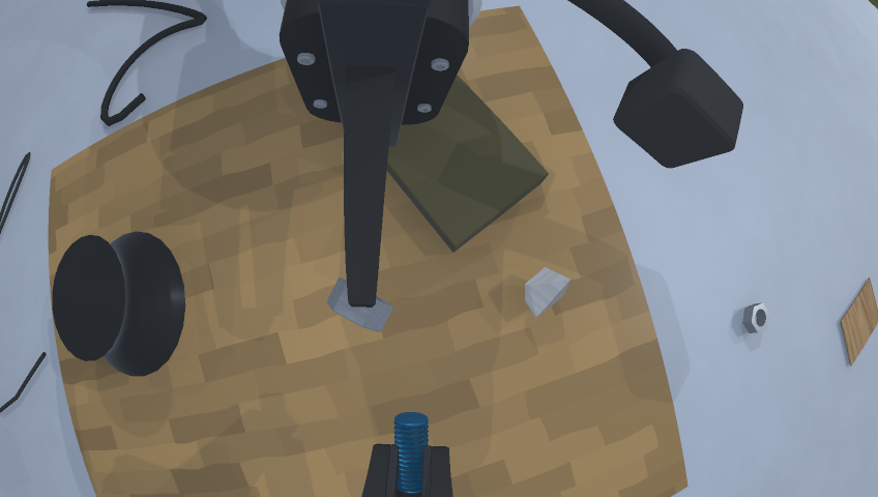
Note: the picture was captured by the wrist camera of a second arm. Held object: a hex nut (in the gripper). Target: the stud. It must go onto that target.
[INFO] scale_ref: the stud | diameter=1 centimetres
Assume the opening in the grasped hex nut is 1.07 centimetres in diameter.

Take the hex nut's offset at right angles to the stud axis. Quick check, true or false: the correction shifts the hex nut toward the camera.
True
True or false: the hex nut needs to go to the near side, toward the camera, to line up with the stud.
True
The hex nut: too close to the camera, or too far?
Too far
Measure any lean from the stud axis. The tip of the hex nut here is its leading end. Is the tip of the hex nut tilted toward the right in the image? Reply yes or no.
no
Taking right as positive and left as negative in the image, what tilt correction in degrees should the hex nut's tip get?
27°
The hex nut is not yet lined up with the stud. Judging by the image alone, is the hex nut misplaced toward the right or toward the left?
Toward the left
